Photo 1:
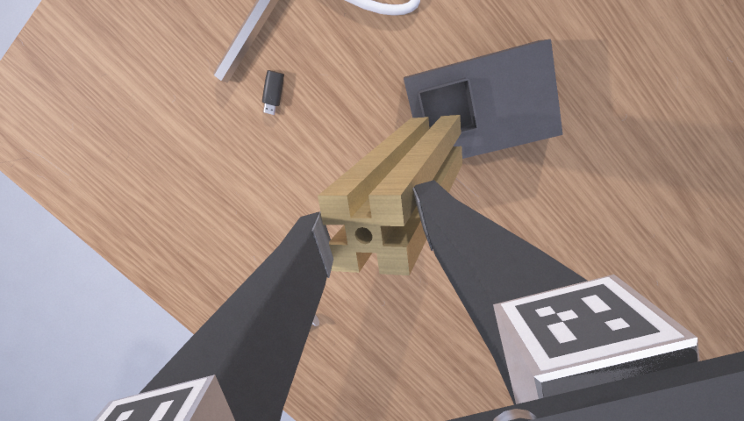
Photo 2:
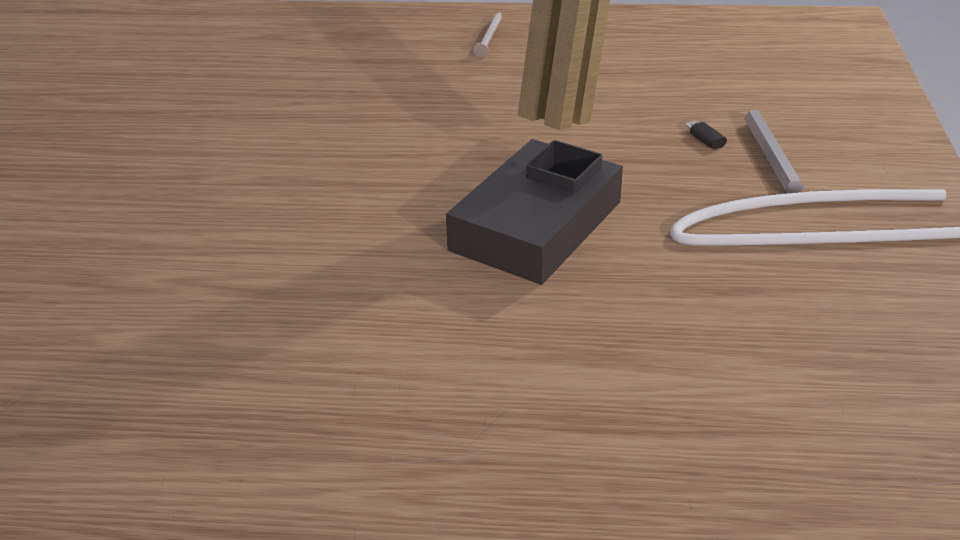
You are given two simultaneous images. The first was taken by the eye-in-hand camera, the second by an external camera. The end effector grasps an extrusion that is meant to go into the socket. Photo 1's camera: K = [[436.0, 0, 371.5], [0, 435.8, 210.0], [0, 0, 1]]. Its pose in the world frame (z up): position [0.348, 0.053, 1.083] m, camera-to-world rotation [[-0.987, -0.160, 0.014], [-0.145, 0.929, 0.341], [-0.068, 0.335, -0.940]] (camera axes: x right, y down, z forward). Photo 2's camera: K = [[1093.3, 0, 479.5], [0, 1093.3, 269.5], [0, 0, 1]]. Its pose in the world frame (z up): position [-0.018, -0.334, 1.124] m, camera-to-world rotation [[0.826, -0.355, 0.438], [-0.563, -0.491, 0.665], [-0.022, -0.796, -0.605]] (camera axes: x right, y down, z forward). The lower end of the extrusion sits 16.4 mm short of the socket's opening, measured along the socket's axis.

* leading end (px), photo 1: [436, 141]
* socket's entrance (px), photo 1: [448, 110]
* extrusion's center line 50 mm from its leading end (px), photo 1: [418, 164]
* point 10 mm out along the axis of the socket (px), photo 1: [450, 112]
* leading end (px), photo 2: [553, 119]
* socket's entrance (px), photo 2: [564, 159]
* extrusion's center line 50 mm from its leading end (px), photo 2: [567, 31]
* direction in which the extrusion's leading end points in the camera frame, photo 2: [-0.12, 0.91, 0.41]
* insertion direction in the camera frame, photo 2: [0.02, 0.80, 0.61]
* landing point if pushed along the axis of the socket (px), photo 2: [553, 144]
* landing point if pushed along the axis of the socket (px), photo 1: [434, 136]
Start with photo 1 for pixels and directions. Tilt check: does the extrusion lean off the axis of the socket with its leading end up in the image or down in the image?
up
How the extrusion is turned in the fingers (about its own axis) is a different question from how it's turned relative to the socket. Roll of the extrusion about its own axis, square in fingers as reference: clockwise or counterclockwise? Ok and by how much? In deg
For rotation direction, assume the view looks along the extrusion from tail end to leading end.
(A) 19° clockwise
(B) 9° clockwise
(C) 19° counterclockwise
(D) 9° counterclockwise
B
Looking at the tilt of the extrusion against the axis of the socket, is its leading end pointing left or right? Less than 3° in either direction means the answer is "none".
right
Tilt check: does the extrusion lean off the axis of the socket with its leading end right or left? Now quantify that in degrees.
right, 15°
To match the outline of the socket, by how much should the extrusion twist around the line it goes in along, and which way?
Anticlockwise, 8°.
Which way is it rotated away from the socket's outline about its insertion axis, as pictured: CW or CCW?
CW
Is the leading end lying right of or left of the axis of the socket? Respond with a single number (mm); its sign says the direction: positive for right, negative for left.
-7.8
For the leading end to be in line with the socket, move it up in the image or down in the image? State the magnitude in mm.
up, 16.4 mm
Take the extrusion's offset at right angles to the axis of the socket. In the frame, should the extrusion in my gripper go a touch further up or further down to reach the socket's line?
up
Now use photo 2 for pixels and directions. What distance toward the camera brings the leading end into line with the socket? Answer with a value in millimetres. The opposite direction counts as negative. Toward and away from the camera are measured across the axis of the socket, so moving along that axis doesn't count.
17.0
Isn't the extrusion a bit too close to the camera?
No
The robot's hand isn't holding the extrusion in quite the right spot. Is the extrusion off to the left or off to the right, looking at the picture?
It's off to the left.
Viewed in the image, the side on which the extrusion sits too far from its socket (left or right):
Left
